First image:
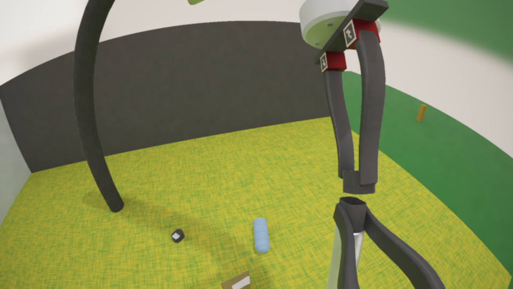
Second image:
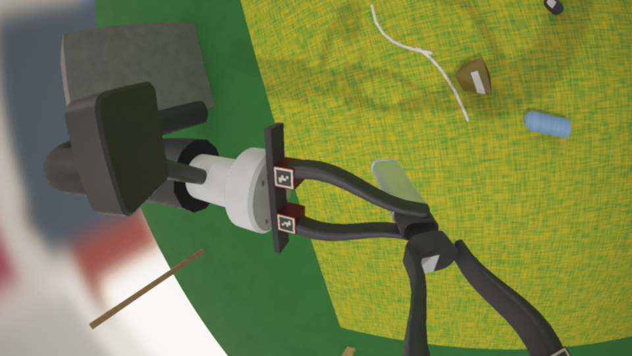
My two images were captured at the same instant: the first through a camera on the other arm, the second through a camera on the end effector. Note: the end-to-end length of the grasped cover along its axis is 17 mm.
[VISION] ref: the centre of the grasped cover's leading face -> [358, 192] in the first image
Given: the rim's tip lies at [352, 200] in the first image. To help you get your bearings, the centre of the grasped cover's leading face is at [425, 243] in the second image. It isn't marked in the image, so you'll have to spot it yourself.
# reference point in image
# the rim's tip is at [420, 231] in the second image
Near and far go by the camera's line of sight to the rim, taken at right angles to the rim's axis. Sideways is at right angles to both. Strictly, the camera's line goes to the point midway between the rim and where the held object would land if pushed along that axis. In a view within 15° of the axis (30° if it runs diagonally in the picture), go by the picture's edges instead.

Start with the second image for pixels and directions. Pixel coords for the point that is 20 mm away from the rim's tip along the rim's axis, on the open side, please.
[430, 250]
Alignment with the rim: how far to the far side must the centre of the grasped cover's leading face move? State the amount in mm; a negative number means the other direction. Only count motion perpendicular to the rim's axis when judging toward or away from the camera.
-7.7
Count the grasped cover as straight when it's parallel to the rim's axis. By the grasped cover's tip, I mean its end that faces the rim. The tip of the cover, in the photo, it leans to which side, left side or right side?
left
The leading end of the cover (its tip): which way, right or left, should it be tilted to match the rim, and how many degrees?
Right, 6°
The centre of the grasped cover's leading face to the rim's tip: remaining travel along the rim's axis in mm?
5.2 mm
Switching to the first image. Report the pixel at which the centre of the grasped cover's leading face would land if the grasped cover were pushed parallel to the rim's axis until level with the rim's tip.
[357, 198]
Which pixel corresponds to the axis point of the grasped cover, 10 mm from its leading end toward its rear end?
[358, 179]
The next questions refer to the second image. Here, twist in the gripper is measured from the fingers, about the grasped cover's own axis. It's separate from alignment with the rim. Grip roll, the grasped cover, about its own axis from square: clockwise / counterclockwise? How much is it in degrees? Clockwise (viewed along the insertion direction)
0°
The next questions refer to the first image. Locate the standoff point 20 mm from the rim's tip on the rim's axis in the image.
[354, 174]
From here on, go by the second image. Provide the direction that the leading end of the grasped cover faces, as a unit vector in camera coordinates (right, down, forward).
[-0.12, -0.44, 0.89]
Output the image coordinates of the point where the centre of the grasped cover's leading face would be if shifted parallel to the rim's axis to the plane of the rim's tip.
[423, 238]
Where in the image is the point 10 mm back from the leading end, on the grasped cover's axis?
[432, 252]
